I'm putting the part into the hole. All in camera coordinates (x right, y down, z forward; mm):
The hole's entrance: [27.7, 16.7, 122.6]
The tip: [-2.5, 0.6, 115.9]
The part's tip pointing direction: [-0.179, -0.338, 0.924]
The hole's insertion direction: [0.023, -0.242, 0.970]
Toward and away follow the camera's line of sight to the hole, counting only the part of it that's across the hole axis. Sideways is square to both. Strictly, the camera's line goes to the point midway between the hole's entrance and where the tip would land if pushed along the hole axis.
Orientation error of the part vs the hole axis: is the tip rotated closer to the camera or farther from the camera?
closer
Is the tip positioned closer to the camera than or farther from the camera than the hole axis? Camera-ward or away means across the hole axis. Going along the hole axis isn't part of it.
closer
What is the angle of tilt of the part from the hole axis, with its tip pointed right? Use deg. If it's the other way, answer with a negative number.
-10
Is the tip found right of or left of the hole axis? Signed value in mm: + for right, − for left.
-24.7
